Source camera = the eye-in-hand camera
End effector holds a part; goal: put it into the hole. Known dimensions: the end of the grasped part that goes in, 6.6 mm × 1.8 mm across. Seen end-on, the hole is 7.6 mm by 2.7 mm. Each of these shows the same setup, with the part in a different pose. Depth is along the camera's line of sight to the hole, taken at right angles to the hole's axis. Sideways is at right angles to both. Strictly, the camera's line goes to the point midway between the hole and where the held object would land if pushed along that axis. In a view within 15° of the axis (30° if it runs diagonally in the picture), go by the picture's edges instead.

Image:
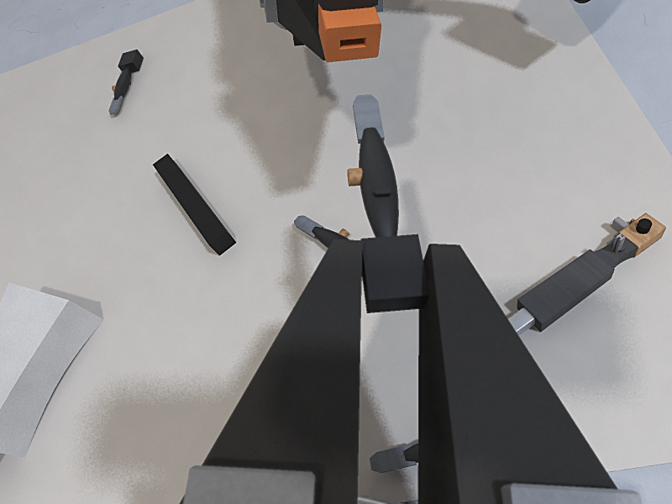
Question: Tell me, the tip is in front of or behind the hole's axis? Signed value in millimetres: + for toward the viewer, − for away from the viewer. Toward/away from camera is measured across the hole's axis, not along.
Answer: 2
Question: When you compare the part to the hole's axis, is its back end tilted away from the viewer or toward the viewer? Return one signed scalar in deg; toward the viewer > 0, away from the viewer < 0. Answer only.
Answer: -1
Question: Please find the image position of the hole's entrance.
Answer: [352, 43]

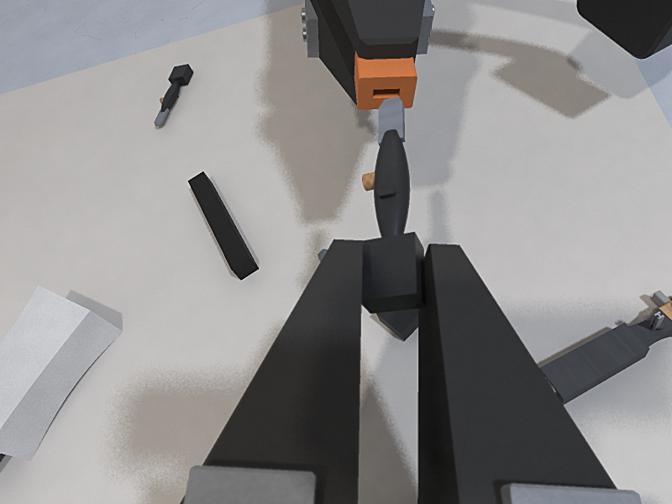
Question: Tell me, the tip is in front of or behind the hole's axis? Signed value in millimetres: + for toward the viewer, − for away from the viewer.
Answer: 4
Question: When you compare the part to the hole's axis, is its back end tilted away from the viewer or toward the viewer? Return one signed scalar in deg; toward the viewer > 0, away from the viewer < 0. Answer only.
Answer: -1
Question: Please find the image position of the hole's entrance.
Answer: [386, 93]

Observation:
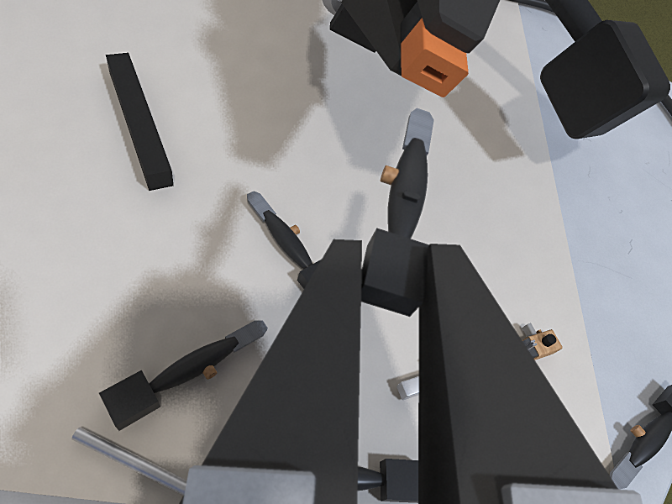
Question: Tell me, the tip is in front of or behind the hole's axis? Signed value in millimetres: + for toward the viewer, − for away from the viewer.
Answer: 2
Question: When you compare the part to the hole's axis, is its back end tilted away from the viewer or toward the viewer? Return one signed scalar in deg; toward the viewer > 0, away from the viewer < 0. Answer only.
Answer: 7
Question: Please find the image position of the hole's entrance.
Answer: [434, 74]

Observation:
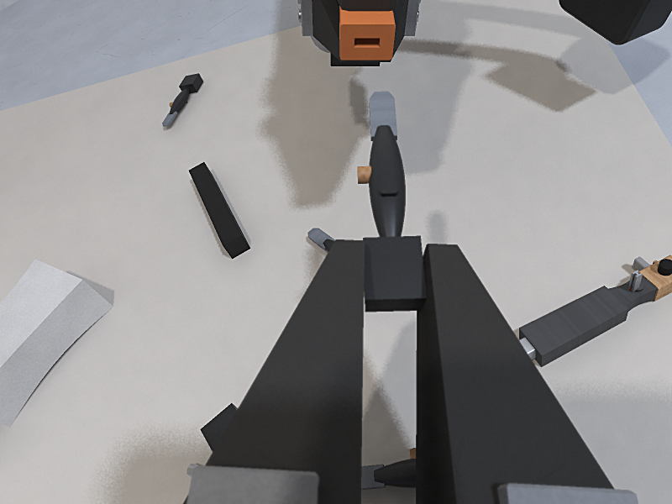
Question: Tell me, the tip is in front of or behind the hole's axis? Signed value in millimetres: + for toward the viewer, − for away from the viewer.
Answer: 1
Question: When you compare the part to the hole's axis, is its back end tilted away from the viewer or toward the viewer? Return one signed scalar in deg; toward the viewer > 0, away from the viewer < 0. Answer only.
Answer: -10
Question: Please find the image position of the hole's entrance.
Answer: [367, 42]

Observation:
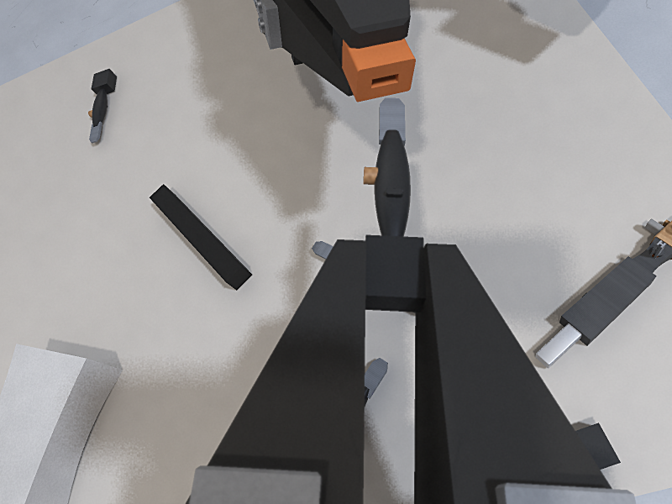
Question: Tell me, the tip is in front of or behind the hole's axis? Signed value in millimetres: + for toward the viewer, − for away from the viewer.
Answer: -1
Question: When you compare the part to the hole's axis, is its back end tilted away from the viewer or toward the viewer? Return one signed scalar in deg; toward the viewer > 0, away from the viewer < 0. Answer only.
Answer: 10
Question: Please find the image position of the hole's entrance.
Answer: [385, 80]

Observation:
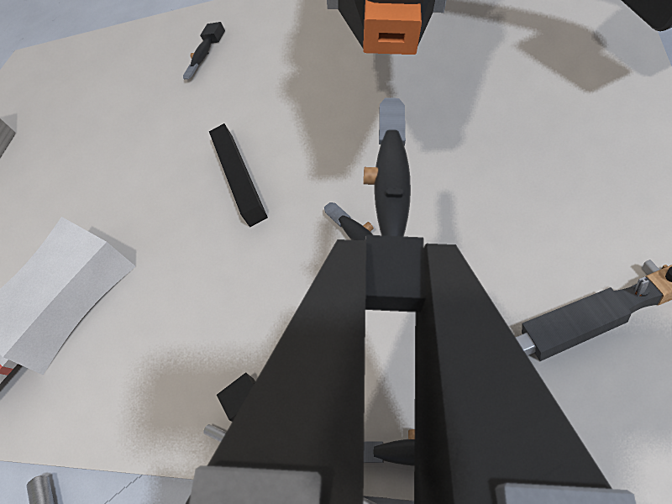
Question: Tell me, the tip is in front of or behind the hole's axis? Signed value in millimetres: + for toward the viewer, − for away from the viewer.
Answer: 0
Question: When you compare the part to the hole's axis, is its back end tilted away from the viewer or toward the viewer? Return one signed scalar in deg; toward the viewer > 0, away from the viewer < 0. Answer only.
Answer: 0
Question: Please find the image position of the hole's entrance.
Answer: [391, 37]

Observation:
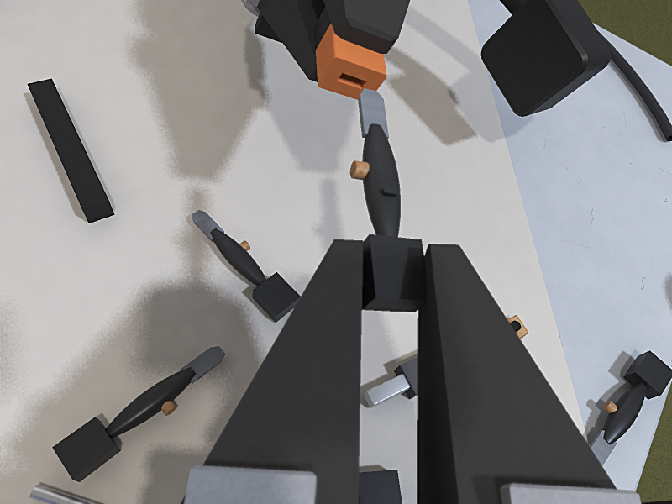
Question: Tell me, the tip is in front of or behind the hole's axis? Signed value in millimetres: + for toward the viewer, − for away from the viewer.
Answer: 3
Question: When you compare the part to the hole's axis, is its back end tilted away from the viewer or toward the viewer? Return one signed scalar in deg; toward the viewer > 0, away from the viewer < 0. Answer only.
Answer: 0
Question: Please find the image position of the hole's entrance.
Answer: [352, 81]

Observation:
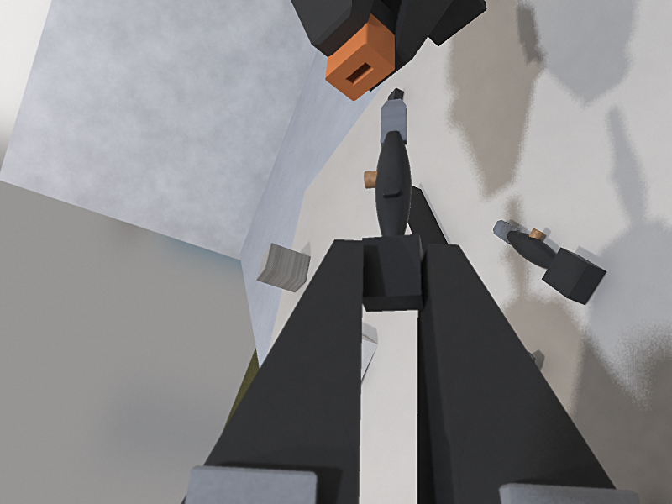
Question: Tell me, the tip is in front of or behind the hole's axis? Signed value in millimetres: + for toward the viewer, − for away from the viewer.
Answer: -4
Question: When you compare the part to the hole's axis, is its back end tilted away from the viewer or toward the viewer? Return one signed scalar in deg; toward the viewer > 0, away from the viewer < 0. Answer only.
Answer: 0
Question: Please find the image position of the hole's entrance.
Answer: [359, 74]
